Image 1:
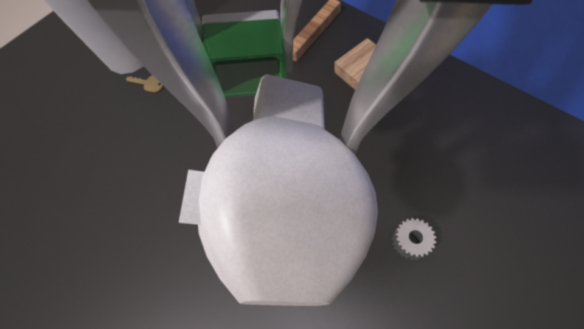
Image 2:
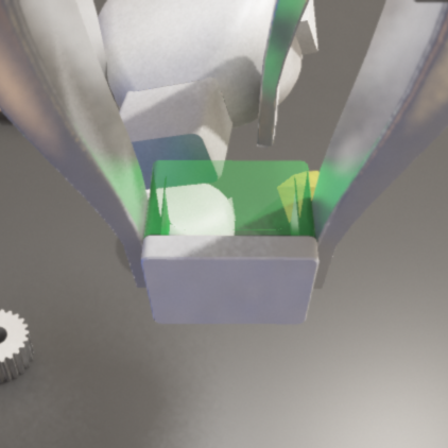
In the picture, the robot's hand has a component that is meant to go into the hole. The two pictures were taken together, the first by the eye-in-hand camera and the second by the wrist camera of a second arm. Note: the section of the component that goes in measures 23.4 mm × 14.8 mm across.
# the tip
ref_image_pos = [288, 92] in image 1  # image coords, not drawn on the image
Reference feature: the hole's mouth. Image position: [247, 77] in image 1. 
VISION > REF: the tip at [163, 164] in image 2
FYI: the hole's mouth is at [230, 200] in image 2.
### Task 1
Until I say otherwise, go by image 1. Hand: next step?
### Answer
Swing the component's rear end 8 degrees right, pivoting on its tip. Turn it 17 degrees counterclockwise, as seen from its rear end. Move the component 15 mm left. Then guide it straight in.

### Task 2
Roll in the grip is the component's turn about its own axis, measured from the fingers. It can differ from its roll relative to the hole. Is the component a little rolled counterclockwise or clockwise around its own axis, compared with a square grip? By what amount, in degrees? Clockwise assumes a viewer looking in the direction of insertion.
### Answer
17 degrees clockwise

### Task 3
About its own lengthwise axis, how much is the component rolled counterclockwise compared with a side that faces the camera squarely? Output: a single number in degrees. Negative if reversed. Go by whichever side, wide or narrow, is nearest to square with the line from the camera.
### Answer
-17
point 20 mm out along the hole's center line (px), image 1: [251, 119]
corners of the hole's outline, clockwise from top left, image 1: [208, 63], [281, 57], [281, 89], [217, 95]
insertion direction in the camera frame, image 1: [-0.13, -0.88, 0.45]
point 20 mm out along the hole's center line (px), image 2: [230, 137]
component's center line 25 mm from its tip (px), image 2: [185, 93]
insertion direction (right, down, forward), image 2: [0.00, 0.82, -0.57]
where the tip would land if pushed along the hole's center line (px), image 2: [159, 197]
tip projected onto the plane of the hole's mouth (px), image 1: [284, 72]
